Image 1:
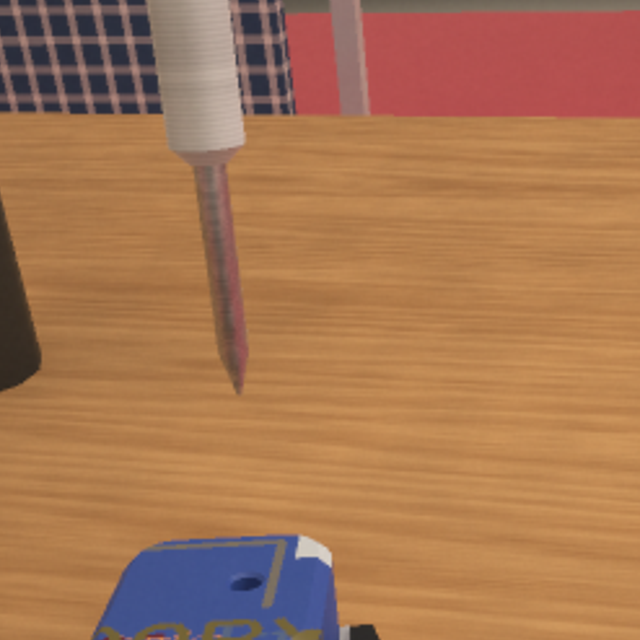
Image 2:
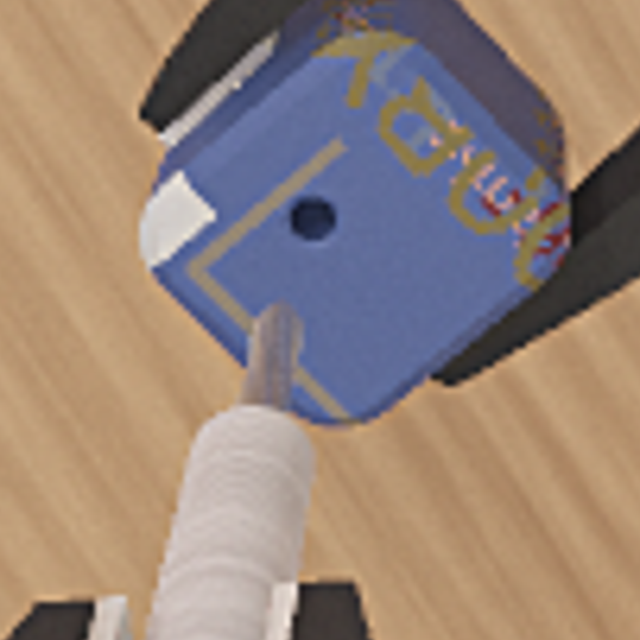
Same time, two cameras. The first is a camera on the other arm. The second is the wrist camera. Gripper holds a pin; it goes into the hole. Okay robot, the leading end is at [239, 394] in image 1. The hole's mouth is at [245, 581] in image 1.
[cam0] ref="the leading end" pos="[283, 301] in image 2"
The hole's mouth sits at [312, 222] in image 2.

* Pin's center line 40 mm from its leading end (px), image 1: [196, 64]
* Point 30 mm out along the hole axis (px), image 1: [217, 377]
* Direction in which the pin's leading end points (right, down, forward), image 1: [0.04, 0.91, 0.42]
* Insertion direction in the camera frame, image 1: [0.04, 0.91, 0.42]
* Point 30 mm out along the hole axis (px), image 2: [289, 348]
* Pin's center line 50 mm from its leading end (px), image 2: [228, 584]
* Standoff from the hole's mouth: 28.2 mm
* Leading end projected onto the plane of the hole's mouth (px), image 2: [306, 186]
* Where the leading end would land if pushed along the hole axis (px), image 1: [264, 587]

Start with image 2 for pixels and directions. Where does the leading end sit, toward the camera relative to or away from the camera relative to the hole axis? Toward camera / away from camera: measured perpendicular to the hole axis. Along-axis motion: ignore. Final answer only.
Toward

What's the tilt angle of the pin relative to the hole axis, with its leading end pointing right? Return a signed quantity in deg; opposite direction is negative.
0

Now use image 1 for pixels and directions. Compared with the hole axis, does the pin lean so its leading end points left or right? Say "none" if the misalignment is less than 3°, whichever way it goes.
none
